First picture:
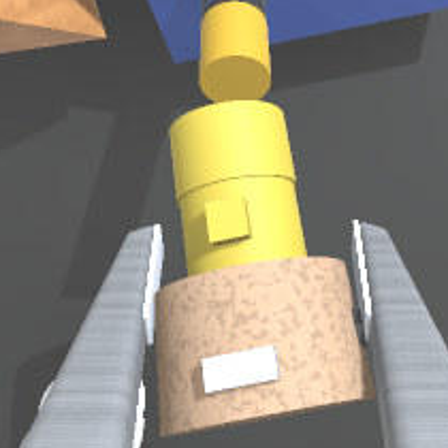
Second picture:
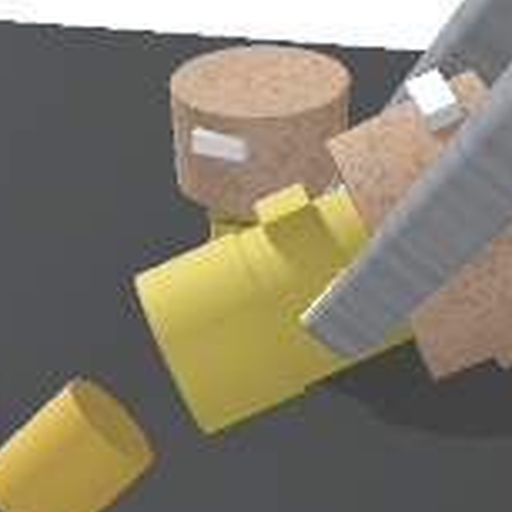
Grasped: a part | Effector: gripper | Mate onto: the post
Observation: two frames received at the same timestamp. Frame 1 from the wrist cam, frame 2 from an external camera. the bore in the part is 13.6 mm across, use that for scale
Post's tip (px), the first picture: x=235, y=81
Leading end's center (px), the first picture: x=226, y=122
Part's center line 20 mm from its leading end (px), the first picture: x=244, y=242
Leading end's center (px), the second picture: x=170, y=356
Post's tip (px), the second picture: x=111, y=421
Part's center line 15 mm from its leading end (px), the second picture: x=290, y=301
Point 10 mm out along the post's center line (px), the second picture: x=172, y=364
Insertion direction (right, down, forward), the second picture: [-0.70, 0.66, 0.27]
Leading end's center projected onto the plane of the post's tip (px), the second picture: x=102, y=419
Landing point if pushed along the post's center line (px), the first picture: x=226, y=76

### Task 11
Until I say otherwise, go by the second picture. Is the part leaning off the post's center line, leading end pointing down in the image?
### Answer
No

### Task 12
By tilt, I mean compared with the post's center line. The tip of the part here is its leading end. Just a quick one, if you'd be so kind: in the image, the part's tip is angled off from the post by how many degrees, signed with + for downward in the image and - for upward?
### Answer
-19°

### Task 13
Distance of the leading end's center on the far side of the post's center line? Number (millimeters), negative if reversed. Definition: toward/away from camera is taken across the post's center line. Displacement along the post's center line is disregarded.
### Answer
-1.9

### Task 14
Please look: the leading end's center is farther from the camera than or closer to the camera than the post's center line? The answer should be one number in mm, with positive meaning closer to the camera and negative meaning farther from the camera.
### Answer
1.9

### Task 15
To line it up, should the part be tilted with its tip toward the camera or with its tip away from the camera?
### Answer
Tilt it 12° with its tip away from the camera.

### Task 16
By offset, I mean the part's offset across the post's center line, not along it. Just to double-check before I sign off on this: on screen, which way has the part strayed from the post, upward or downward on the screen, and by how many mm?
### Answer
Upward, 0.9 mm

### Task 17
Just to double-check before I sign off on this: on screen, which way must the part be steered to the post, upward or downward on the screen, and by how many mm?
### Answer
Downward, 0.9 mm
